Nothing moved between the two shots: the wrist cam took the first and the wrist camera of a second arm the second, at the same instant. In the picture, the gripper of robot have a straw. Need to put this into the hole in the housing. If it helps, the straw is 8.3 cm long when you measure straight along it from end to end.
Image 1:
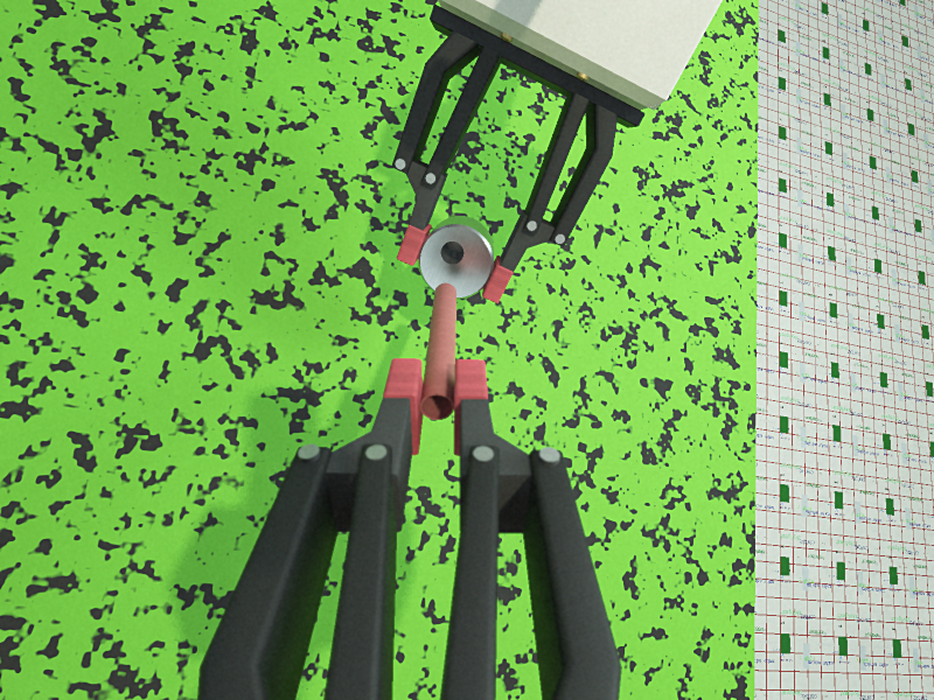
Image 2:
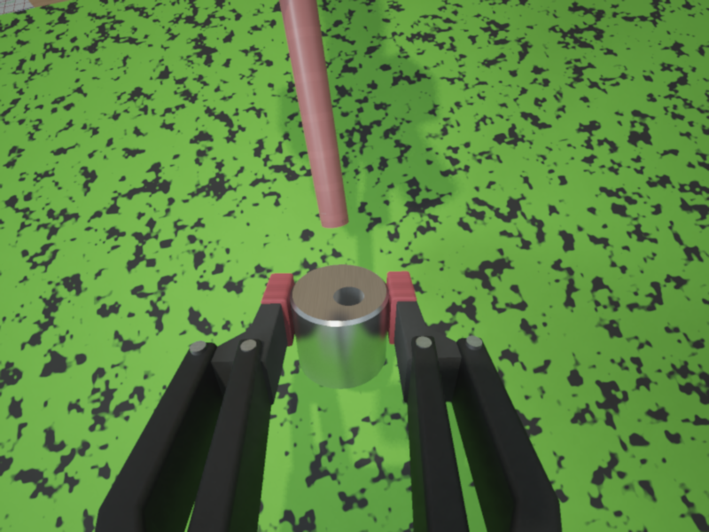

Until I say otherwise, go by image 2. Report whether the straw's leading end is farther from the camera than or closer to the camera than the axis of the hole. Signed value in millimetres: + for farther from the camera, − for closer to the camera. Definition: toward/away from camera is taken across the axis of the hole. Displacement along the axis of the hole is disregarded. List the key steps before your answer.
Image 2: tip at (335, 223), hole at (348, 296)
Image 1: tip at (445, 293), hole at (452, 252)
Let g be the gap along the axis, d the offset away from image 2's camera, and s the offset to the right in image 2
s ≈ -4.0 mm
In image 2 it looks 27.0 mm out along the axis: 0.79 g + 0.62 d + 0.01 s = 27.0
In image 1 it looks 18.0 mm out along the axis: 0.21 g + 0.98 d + 0.05 s = 18.0
Solving: g = 23.6 mm, d = 13.5 mm
Answer: +13.5

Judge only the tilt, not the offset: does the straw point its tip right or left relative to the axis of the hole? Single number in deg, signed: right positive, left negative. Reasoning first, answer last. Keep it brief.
Tip at (335, 223)
50 mm back along its center line: (309, 67)
If it were straight, that would be at (327, 65)
The difference has a component of 19.1 px left
At about 3.4 px/mm, that's 19.1 / 3.4 = 5.6 mm
Its rear end leans asin(5.6 / 50) = 6° that way, so its tip points right
Answer: +6

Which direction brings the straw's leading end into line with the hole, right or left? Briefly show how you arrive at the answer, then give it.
Tip at (335, 223), hole at (348, 296)
Gap along the axis ≈ 23.8 mm
Pushed straight in, it lands at (337, 276)
Its miss has a component of 10.2 px left
Scale that way ≈ 2.55 px/mm
Offset = 10.2 / 2.55 = 4.0 mm
Answer: Right
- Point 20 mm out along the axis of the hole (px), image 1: (448, 261)
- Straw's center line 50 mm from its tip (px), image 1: (441, 349)
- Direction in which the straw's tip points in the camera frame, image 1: [-0.01, -0.52, 0.85]
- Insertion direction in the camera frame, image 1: [0.06, -0.40, 0.91]
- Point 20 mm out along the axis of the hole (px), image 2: (347, 249)
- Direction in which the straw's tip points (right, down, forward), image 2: [0.13, 0.88, 0.46]
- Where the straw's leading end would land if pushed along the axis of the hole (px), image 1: (450, 280)
